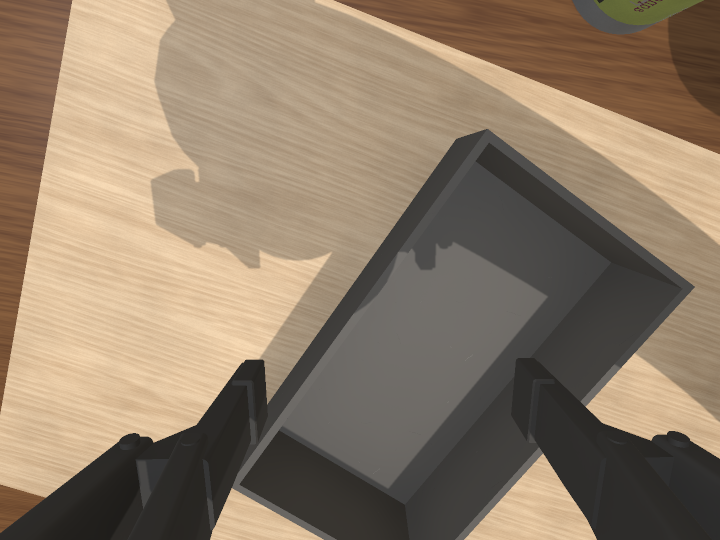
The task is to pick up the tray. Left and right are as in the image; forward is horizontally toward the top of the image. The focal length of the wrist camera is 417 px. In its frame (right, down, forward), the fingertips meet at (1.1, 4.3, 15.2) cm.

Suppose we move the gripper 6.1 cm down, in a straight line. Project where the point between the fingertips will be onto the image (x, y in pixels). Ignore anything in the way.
(381, 326)

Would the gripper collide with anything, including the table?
No.
